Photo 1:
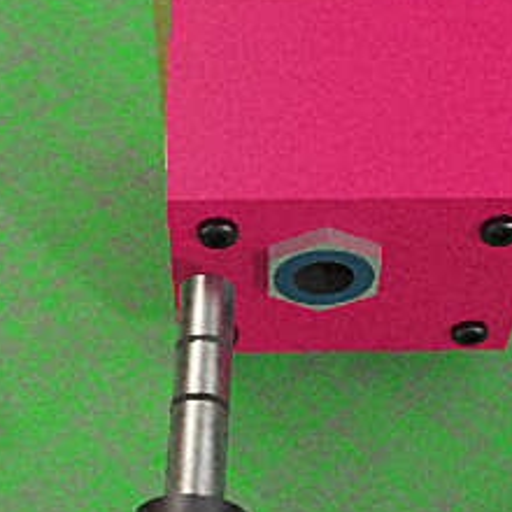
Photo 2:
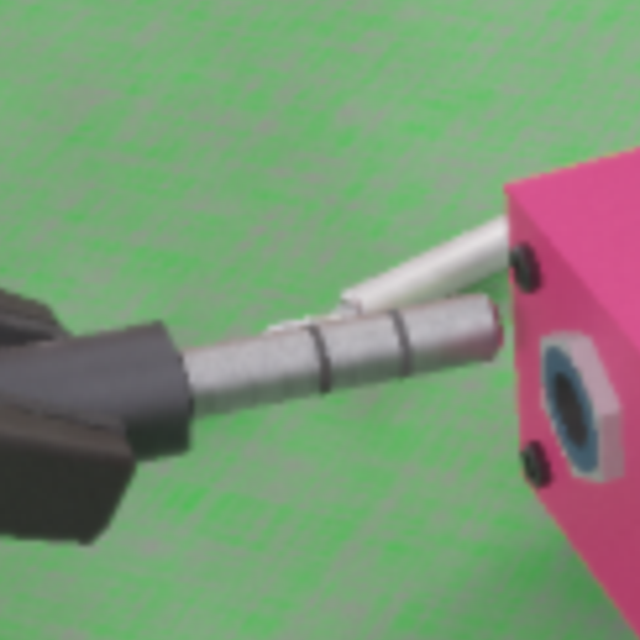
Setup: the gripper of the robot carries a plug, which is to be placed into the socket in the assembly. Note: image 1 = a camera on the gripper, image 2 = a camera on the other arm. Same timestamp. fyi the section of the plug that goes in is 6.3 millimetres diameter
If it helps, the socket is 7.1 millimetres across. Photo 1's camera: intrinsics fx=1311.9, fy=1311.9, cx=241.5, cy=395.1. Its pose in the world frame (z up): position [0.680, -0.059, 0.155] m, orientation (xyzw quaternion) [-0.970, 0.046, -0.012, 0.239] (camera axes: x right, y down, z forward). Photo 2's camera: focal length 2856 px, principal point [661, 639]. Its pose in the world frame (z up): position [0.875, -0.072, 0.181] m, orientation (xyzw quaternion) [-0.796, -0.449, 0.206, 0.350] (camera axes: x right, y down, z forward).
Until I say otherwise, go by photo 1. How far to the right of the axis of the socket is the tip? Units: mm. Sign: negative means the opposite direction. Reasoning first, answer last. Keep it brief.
Tip at [208, 284], socket at [323, 278]
Gap along the axis ≈ 1.4 mm
Pushed straight in, it lands at [208, 274]
Its miss has a component of 115.3 px to the left
Scale that way ≈ 8.68 px/mm
Offset = 115.3 / 8.68 = 13.3 mm
So: -13.3
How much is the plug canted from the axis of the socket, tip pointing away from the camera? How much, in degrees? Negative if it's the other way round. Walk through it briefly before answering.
Tip at [208, 284]
20 mm back along its center line: [198, 435]
If it were straight, that would be at [208, 442]
The difference has a component of 6.1 px nearer to the camera
At about 4.1 px/mm, that's 6.1 / 4.1 = 1.5 mm
Its rear end leans asin(1.5 / 20) = 4° that way, so its tip points further from the camera
So: 4
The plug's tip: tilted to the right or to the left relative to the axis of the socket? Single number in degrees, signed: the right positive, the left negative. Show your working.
Tip at [208, 284]
20 mm back along its center line: [198, 435]
If it were straight, that would be at [208, 442]
The difference has a component of 9.0 px to the left
At about 9.36 px/mm, that's 9.0 / 9.36 = 1.0 mm
Its rear end leans asin(1.0 / 20) = 3° that way, so its tip points to the right
So: 3
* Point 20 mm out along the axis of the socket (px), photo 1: [331, 433]
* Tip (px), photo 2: [494, 325]
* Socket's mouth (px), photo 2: [570, 410]
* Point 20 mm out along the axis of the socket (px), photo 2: [358, 474]
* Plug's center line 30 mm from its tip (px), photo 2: [172, 387]
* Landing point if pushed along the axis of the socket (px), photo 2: [509, 320]
